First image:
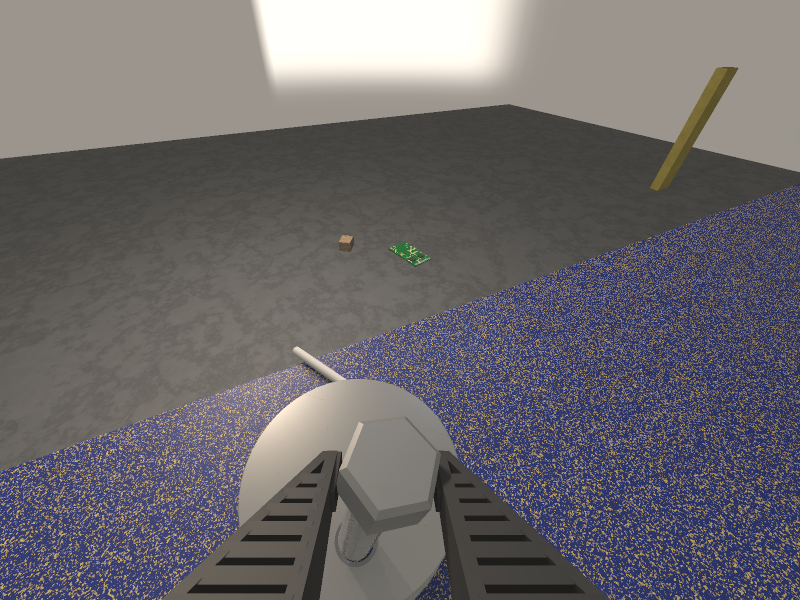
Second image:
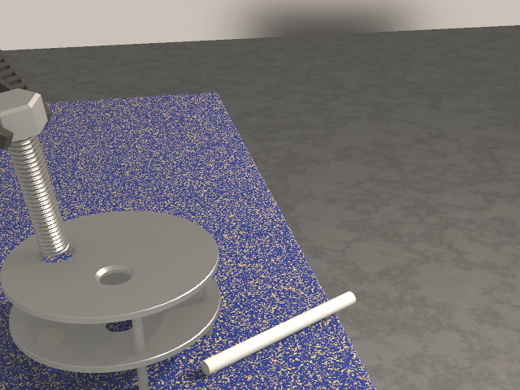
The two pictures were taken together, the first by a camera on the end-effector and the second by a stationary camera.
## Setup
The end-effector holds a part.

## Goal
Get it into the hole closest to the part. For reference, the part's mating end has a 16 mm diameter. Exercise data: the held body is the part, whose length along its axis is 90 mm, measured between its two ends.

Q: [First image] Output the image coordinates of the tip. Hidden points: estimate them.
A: (355, 539)
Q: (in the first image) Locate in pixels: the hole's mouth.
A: (356, 539)
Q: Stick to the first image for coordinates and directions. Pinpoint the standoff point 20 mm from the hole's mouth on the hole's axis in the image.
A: (353, 526)
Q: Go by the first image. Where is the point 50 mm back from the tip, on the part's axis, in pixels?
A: (371, 505)
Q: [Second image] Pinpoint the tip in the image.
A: (55, 248)
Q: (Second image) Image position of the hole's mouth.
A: (56, 253)
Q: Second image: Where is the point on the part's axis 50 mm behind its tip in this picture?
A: (31, 171)
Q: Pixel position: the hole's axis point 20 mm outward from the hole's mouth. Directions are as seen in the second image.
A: (51, 220)
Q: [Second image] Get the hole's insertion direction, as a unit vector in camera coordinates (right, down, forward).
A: [0.01, 0.91, 0.41]
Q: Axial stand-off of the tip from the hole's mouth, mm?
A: 3 mm
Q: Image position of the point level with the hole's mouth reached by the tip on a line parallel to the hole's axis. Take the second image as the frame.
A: (56, 252)
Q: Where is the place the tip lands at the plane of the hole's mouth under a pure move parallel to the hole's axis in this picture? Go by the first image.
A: (355, 541)
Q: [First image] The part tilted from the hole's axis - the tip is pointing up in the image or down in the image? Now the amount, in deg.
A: up, 1°
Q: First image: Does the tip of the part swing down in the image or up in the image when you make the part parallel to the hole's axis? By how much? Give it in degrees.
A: down, 1°
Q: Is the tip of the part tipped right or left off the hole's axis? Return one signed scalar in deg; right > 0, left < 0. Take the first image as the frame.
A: -10
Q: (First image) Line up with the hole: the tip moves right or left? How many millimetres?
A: 0 mm
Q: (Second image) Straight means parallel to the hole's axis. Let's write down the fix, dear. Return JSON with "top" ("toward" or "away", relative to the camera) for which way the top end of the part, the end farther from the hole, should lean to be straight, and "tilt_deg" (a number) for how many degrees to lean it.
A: {"top": "away", "tilt_deg": 8}
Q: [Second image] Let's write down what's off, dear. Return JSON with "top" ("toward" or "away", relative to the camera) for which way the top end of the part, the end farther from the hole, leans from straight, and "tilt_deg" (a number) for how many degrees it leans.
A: {"top": "toward", "tilt_deg": 8}
